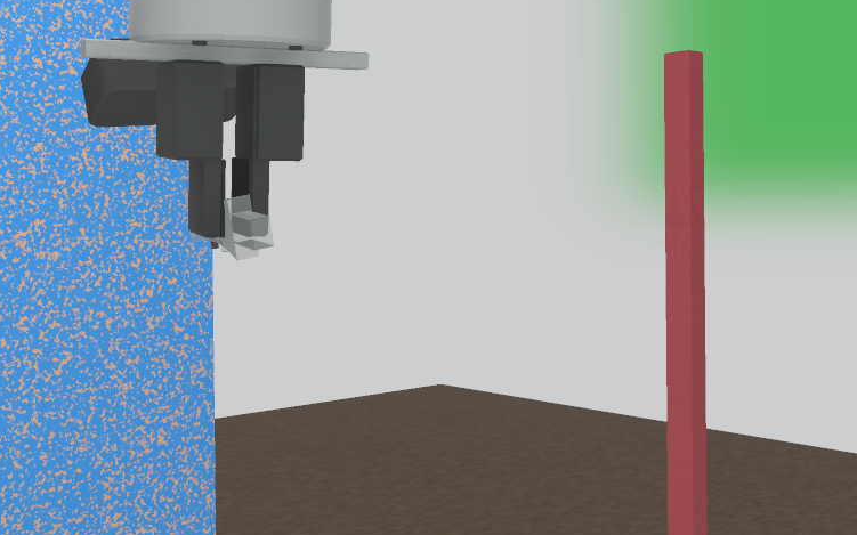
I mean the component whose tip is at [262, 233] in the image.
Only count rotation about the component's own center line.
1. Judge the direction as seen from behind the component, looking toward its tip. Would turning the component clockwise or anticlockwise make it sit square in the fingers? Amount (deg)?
10° anticlockwise
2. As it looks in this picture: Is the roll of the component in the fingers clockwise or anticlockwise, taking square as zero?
anticlockwise
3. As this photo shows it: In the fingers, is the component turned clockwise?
no
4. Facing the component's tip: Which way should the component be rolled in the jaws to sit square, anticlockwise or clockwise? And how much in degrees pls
10° clockwise
